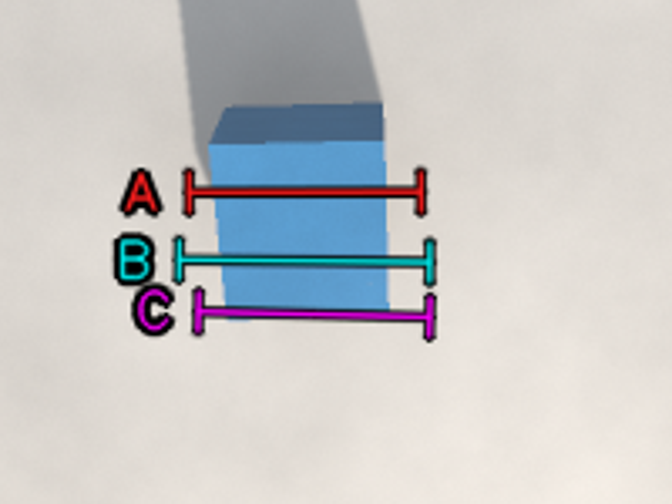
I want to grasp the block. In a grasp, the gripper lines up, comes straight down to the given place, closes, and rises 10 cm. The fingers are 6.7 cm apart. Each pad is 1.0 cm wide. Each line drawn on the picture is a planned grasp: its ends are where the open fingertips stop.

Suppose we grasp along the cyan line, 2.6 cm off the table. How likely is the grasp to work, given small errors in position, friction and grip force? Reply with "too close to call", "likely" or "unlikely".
likely
